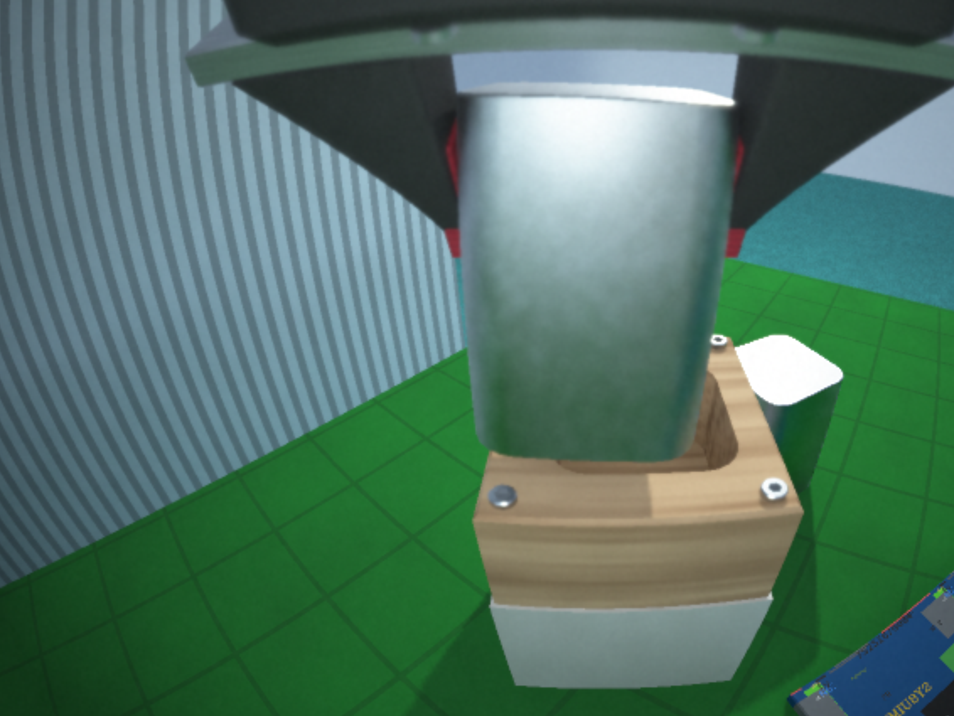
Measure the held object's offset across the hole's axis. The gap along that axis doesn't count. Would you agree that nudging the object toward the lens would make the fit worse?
Yes
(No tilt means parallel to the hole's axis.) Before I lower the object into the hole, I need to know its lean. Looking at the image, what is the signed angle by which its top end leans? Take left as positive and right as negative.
-2°
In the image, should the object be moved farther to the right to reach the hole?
Yes
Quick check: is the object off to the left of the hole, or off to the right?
It's off to the left.
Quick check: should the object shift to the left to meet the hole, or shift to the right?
It should shift to the right.
